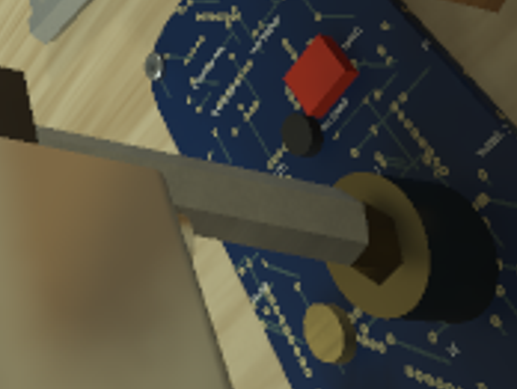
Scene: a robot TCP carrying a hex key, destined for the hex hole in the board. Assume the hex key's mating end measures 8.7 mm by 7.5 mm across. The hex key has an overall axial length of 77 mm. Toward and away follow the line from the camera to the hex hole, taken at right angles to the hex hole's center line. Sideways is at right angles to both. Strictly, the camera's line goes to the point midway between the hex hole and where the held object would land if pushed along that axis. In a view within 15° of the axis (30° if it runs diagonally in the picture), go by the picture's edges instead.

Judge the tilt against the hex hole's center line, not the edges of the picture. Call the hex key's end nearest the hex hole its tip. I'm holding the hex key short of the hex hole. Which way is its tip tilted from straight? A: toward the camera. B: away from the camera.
A
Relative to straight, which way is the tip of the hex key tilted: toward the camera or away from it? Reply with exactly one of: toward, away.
toward
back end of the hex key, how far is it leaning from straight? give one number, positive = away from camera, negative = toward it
+10°
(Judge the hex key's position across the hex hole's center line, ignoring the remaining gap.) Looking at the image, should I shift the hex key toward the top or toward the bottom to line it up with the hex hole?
Shift it toward the bottom of the image.
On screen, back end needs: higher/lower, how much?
Lower, 4°
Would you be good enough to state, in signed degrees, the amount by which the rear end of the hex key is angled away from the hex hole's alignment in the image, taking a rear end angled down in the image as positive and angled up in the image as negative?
-4°
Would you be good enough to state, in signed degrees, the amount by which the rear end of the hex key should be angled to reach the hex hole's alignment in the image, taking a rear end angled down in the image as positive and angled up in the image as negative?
+4°
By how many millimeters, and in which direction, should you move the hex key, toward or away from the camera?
1 mm toward the camera
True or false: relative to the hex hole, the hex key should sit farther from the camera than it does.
False
